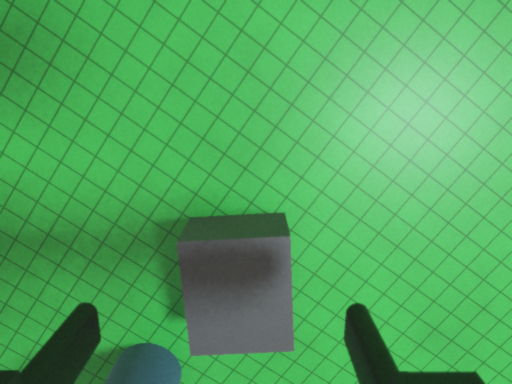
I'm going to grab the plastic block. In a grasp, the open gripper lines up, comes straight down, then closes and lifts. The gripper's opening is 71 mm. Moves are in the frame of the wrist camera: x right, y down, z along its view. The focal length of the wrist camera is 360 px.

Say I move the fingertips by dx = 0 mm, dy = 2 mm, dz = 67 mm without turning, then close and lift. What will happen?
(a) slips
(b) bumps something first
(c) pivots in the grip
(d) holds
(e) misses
d

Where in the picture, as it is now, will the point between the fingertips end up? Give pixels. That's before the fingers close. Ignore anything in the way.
(234, 277)
